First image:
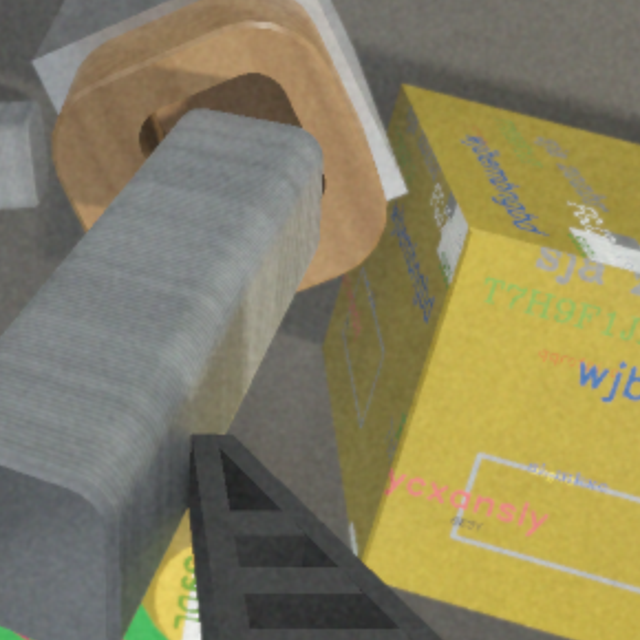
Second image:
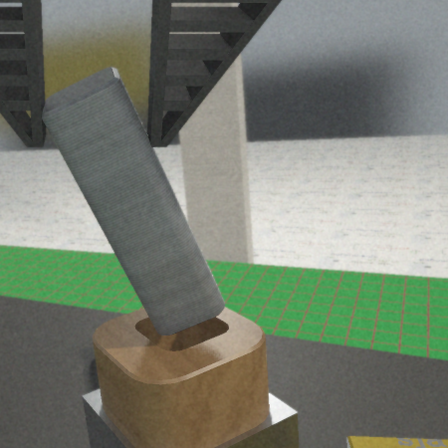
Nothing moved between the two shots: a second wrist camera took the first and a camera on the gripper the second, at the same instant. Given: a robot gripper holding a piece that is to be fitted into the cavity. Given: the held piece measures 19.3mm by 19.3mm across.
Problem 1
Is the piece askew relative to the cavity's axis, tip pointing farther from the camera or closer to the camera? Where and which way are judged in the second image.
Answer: farther
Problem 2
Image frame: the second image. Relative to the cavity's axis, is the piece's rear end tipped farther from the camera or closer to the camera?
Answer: closer
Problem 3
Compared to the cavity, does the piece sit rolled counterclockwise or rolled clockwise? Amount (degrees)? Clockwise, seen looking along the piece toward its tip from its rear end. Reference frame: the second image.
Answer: 27° clockwise
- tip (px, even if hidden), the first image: (249, 181)
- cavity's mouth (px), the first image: (231, 161)
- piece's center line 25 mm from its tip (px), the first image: (181, 286)
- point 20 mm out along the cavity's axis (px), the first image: (232, 223)
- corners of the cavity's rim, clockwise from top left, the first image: (127, 122), (271, 61), (337, 200), (193, 257)
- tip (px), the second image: (187, 306)
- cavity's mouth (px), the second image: (180, 326)
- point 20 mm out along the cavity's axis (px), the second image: (173, 258)
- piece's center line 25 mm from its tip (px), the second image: (150, 232)
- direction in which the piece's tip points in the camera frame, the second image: [0.44, 0.82, 0.36]
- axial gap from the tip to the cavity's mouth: 5.8 mm
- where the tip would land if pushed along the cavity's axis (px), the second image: (189, 326)
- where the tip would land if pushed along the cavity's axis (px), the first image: (248, 164)
